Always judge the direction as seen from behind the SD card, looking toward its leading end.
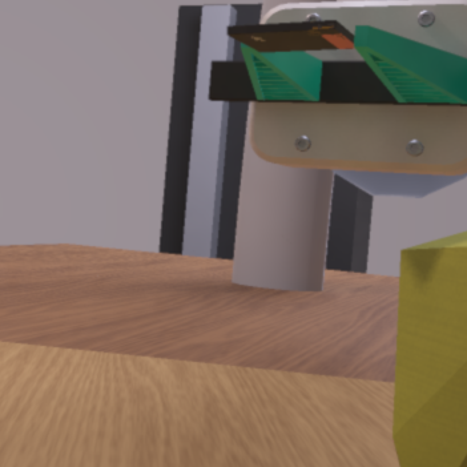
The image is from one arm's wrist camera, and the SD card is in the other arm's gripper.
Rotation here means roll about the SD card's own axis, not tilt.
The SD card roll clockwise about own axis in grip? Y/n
yes
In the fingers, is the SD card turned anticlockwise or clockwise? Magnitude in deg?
2° clockwise
